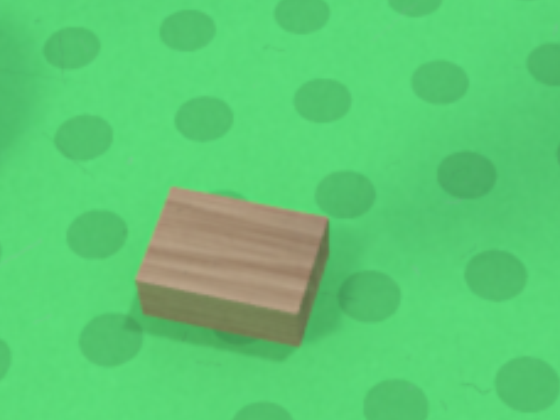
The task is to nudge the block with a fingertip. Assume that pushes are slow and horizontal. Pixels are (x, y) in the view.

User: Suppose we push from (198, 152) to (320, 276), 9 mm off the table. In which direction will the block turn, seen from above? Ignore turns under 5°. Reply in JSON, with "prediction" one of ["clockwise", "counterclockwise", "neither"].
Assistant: {"prediction": "clockwise"}
